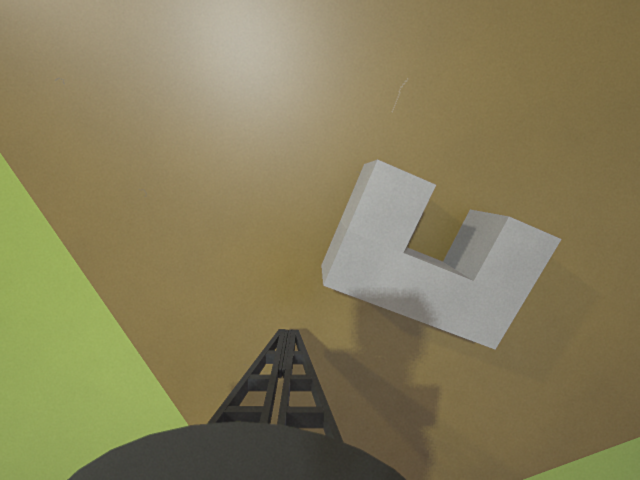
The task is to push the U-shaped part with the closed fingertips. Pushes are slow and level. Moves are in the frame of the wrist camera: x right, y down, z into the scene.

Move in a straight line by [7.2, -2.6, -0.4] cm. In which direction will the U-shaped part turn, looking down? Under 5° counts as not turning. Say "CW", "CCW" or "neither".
CCW

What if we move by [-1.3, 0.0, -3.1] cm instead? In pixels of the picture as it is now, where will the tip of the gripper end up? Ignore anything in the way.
[240, 364]
